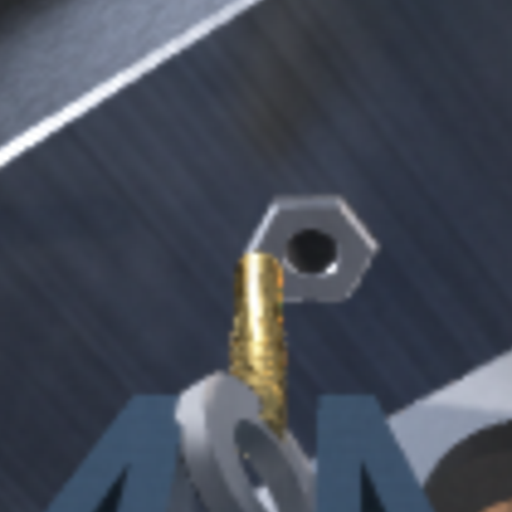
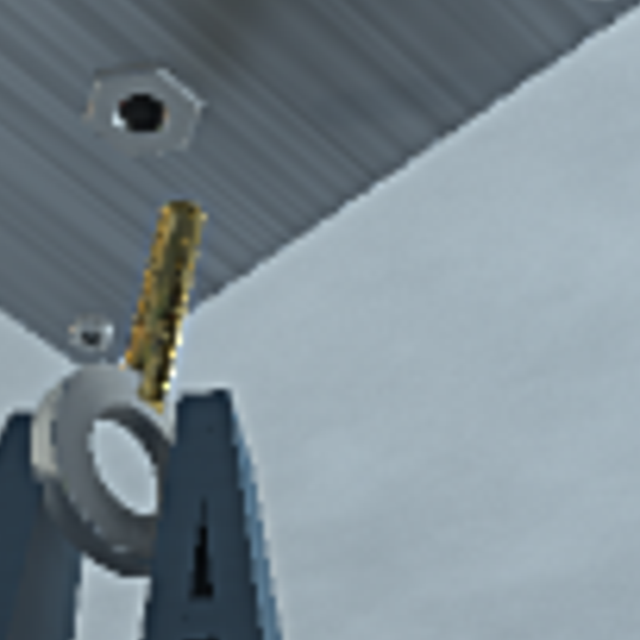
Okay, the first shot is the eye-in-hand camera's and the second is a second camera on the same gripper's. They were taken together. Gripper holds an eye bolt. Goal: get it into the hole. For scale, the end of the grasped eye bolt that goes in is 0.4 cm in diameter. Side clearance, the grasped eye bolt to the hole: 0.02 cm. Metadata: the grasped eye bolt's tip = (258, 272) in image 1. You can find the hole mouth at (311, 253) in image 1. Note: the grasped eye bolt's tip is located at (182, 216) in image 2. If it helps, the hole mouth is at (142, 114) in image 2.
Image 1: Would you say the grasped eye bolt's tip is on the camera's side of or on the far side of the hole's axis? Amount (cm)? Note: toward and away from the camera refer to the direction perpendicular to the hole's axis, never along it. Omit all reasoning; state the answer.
camera's side, 0.4 cm

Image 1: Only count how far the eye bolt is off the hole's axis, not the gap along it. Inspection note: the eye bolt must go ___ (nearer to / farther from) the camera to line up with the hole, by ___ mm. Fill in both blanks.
Farther from, 4 mm

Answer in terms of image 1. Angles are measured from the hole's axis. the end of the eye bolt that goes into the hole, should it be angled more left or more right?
right

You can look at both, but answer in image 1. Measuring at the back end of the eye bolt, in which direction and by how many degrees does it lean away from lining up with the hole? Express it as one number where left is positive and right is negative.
-2°

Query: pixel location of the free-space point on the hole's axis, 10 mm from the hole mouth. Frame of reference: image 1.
(309, 317)

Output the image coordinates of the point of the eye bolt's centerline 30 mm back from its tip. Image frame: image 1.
(257, 501)

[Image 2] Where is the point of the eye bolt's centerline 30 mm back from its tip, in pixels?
(120, 486)

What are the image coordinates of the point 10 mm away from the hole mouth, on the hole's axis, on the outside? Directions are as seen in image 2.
(127, 186)

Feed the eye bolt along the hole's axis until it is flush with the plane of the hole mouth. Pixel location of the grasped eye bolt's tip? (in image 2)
(194, 145)

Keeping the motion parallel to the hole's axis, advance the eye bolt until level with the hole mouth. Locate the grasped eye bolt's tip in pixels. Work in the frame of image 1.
(263, 211)

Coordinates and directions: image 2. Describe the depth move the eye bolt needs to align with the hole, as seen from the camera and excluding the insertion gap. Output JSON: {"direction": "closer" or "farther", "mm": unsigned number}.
{"direction": "closer", "mm": 3}
